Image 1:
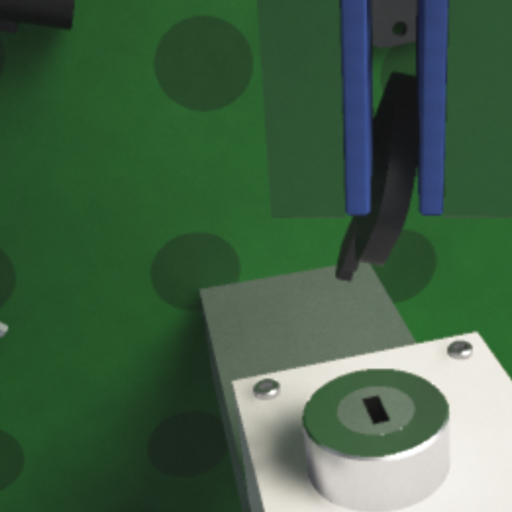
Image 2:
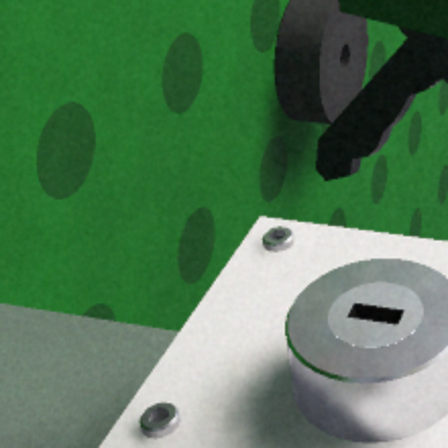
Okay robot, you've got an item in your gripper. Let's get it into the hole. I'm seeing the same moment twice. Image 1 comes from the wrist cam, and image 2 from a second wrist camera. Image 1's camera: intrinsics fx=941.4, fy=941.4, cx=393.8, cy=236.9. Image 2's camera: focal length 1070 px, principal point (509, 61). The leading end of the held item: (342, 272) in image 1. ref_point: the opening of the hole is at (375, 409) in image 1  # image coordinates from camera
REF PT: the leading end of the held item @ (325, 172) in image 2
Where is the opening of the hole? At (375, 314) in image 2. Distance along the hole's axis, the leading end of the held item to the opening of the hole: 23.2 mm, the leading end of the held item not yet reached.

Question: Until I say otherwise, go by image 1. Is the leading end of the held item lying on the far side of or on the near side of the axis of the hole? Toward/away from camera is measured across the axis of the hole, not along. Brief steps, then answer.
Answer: Image 1: tip at (342, 272), hole at (375, 409)
Image 2: tip at (325, 172), hole at (375, 314)
Let g be the gap along the axis, d the offset away from image 1's camera, and s the offset to the right in image 1
s ≈ -3.7 mm
In image 1 it looks 19.9 mm out along the axis: 0.79 g + 0.61 d + 0.01 s = 19.9
In image 2 it looks -4.2 mm across the axis (right is positive): -0.82 d + 0.58 s = -4.2
Solving: g = 23.3 mm, d = 2.5 mm
Answer: far side
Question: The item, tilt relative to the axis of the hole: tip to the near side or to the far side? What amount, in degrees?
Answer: 38° to the far side
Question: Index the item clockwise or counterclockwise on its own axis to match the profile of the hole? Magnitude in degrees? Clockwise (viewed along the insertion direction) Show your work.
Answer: Across its tip, its midline runs from (335, 271) to (349, 273)
Matched to the hole, that would run from (335, 273) to (349, 271)
So it's rolled about 18° clockwise
Answer: 18° counterclockwise
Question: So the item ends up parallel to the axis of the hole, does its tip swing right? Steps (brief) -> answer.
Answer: Tip at (342, 272)
30 mm back along its center line: (386, 172)
If it were straight, that would be at (328, 73)
The difference has a component of 49.9 px right
At about 8.05 px/mm, that's 49.9 / 8.05 = 6.2 mm
Its back end leans asin(6.2 / 30) = 12° that way, so its tip points left
Answer: yes
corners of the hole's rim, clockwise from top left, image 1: (361, 399), (378, 395), (390, 421), (373, 424)
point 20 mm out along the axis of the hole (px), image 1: (369, 298)
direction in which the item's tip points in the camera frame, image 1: [-0.22, 0.43, 0.88]
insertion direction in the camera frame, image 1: [0.04, 0.89, 0.46]
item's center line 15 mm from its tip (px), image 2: (401, 89)
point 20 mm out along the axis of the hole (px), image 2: (364, 184)
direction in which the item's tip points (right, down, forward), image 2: [-0.62, 0.65, 0.44]
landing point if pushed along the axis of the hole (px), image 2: (342, 326)
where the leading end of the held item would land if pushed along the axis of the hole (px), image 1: (351, 401)
